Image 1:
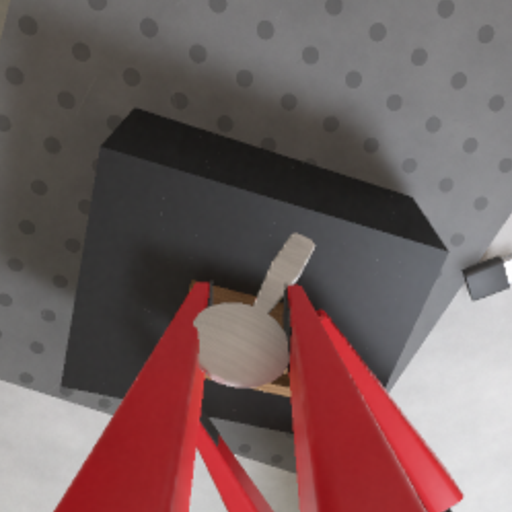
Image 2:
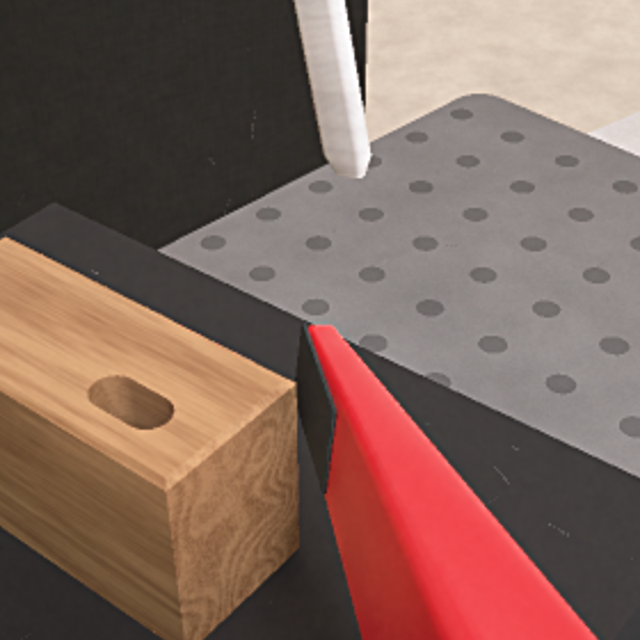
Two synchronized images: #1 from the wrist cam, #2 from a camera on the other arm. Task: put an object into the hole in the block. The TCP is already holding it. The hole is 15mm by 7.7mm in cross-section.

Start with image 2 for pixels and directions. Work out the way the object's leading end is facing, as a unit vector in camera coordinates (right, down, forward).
[0.22, 0.84, 0.50]
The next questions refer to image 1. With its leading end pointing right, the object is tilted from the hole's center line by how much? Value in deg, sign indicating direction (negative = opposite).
+12.9
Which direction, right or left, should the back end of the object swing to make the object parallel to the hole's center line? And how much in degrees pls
12.9° right
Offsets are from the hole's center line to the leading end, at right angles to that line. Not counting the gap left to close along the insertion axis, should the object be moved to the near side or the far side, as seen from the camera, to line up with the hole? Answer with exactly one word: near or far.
far
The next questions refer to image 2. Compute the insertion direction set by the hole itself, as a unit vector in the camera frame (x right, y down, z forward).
[0.04, 0.74, 0.67]
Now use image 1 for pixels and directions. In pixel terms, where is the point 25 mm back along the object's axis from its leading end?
(293, 257)
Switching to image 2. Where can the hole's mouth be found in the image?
(130, 401)
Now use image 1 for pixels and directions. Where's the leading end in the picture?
(304, 239)
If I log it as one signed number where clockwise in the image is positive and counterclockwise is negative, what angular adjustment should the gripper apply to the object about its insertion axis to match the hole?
-6.9°
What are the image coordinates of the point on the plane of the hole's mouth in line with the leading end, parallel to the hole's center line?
(304, 238)
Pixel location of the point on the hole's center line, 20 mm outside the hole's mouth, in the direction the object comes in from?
(282, 405)
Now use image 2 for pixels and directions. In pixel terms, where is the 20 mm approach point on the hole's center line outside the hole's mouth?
(115, 292)
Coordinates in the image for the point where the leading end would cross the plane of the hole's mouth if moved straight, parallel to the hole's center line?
(350, 179)
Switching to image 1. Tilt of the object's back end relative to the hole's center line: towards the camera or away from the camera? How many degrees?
7.0° towards
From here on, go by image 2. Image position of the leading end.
(350, 174)
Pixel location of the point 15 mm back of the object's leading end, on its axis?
(336, 96)
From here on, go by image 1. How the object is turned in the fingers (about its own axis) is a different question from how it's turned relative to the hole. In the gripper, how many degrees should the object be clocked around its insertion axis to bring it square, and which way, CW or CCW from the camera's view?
22.1° CCW
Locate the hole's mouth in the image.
(280, 379)
